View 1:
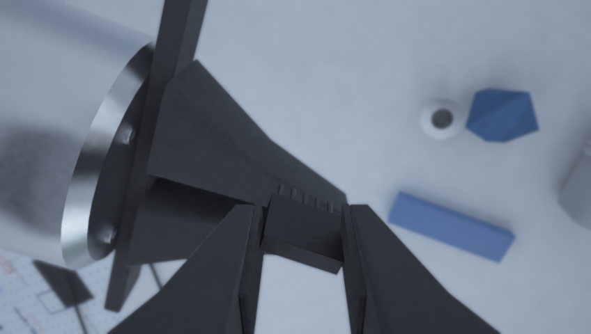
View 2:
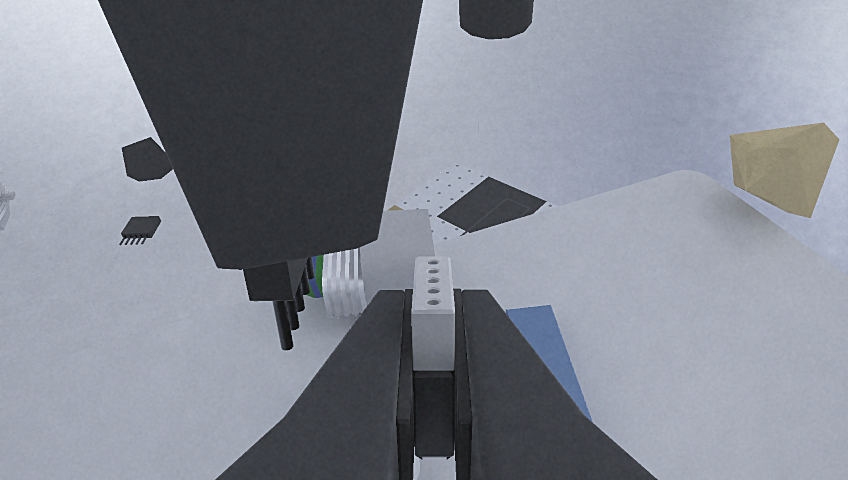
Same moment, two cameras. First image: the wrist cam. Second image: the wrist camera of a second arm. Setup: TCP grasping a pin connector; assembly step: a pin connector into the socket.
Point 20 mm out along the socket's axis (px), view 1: (334, 296)
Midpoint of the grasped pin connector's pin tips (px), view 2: (299, 308)
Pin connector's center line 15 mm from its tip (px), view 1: (303, 227)
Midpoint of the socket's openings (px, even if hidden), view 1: (321, 243)
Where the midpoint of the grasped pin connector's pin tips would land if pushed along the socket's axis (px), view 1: (305, 191)
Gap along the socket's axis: 1.5 mm

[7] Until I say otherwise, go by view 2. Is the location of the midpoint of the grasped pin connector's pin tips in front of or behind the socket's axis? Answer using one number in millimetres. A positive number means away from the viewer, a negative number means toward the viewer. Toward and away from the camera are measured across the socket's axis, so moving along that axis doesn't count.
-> -9.8

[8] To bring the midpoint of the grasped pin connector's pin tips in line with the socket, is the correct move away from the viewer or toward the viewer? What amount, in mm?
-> 9.8 mm away
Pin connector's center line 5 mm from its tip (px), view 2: (294, 274)
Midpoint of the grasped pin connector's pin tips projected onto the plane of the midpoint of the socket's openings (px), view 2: (300, 319)

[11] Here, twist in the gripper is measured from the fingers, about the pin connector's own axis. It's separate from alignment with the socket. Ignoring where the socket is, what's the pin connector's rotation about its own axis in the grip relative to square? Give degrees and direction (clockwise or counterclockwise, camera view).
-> 21° clockwise

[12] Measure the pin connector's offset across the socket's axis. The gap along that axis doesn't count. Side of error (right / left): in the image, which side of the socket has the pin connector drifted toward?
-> Left

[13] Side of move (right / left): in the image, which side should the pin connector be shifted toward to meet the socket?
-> Right
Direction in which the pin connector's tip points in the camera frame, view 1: [0.06, -0.46, 0.88]
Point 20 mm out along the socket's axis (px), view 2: (431, 141)
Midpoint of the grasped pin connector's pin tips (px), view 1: (305, 194)
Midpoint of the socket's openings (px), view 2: (433, 280)

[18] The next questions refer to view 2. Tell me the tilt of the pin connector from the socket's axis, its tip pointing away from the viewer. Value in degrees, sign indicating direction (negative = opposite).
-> 11

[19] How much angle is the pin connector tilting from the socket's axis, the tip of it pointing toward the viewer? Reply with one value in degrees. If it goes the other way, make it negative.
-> -11

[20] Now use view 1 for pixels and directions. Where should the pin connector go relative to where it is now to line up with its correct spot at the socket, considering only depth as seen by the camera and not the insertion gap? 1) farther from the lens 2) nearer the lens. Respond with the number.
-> 1

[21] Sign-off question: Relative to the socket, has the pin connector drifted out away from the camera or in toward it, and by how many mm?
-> In toward the camera, 20.4 mm
